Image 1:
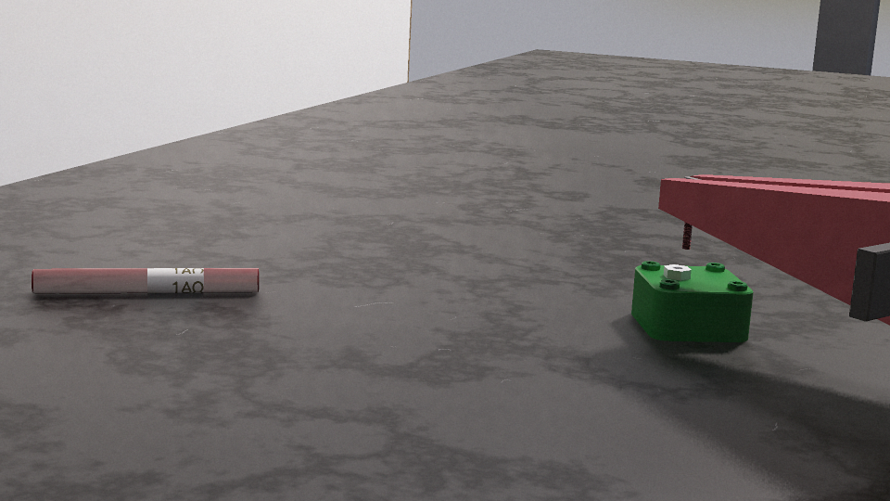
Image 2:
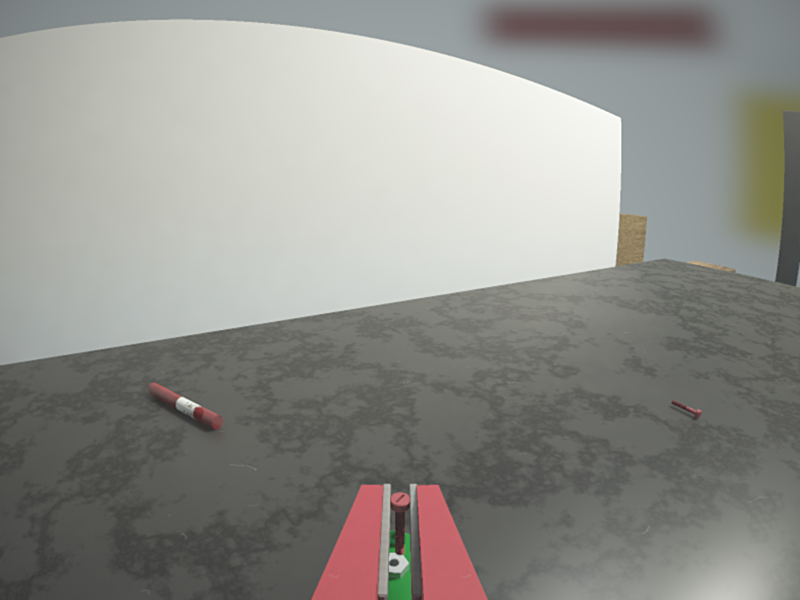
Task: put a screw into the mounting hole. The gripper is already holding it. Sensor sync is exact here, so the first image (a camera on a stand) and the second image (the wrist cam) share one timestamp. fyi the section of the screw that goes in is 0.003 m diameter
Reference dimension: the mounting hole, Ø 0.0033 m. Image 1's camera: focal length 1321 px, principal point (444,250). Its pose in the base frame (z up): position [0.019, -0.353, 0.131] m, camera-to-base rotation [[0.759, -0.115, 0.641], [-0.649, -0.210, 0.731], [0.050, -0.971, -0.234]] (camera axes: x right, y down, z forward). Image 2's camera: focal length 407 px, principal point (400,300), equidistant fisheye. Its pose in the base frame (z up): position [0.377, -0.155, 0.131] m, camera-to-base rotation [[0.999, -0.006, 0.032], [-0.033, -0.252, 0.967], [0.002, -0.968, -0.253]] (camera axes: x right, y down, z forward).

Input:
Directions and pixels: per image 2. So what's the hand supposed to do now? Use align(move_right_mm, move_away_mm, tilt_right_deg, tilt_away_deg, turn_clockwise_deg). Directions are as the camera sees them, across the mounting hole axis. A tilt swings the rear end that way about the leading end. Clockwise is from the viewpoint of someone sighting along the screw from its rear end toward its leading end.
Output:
align(-1.9, 1.3, 0, 0, 0)
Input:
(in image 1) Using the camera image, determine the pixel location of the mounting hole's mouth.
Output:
(677,267)
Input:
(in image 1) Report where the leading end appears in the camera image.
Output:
(686,248)
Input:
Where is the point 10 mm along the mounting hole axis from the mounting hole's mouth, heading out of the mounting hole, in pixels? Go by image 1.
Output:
(680,240)
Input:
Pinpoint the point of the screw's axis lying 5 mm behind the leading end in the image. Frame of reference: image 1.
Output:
(687,234)
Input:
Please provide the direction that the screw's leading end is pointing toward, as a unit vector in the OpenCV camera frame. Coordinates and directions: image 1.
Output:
[-0.05, 0.97, 0.23]
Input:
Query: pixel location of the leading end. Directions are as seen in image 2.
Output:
(399,552)
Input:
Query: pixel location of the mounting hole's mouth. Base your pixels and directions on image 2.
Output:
(393,562)
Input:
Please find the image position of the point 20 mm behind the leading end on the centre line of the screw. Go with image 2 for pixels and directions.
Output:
(399,508)
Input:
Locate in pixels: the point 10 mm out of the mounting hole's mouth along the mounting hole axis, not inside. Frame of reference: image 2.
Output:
(393,543)
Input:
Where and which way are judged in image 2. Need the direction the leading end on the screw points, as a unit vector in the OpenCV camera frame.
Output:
[0.00, 0.97, 0.25]
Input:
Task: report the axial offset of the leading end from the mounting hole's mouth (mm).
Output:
7.0 mm
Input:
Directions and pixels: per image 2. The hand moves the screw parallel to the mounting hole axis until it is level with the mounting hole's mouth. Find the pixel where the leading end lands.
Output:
(399,565)
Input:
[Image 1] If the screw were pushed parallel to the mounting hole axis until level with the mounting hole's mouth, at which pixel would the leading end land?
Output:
(684,268)
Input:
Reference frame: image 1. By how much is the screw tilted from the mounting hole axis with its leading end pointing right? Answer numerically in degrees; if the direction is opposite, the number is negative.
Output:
0
